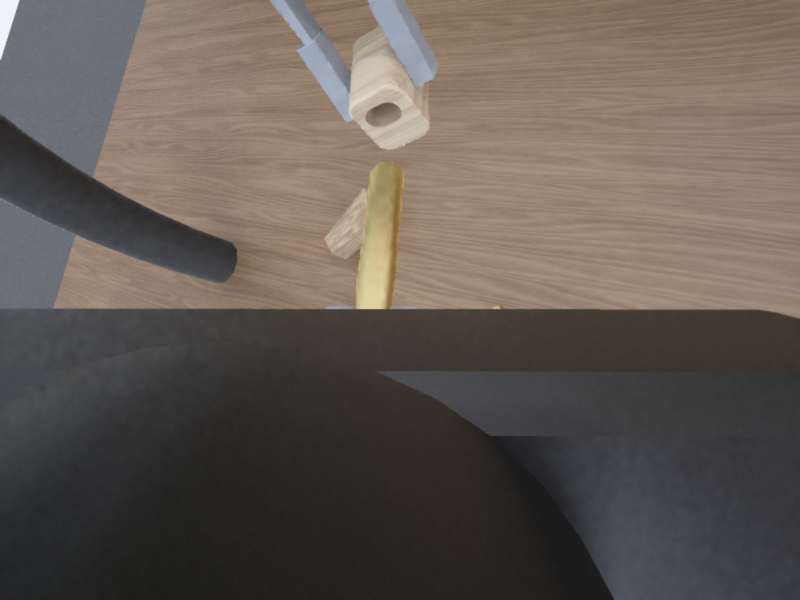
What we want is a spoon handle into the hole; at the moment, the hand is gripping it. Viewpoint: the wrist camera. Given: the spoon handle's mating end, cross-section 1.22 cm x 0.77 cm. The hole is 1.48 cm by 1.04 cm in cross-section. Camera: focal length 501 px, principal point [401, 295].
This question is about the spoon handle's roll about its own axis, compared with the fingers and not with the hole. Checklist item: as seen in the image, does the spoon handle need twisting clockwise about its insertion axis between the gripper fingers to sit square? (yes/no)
Yes
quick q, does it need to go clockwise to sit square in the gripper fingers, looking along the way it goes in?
yes
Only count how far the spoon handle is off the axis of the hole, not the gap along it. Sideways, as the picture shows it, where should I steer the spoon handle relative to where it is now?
Further left
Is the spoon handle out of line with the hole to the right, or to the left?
right
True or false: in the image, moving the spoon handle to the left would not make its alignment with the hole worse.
True
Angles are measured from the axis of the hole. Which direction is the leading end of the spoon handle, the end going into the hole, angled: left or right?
right
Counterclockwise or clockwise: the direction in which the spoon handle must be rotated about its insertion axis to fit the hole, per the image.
counterclockwise
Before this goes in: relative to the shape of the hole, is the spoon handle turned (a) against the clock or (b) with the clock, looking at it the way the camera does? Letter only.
b
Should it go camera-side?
No.
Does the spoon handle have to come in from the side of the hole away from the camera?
No
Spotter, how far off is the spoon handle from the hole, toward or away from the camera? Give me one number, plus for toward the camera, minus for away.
+1.8 mm
